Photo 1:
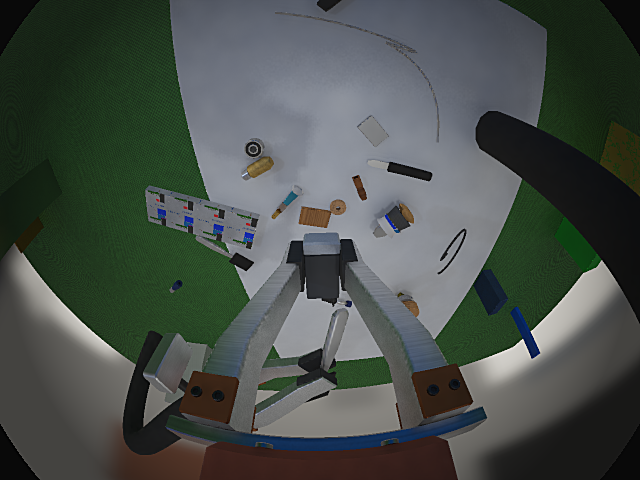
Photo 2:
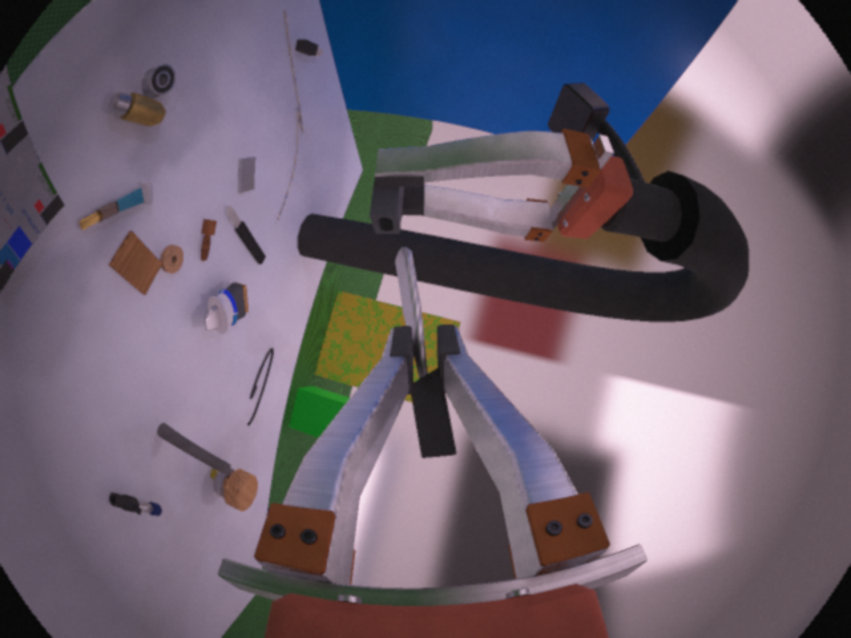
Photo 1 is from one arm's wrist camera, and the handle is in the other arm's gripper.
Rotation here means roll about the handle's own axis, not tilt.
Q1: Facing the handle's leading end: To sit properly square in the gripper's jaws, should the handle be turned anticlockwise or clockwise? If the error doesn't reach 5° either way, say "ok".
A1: Clockwise
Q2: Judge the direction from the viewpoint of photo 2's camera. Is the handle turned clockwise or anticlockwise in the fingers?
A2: Clockwise
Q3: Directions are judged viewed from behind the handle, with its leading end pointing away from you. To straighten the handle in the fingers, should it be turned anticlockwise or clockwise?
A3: Anticlockwise
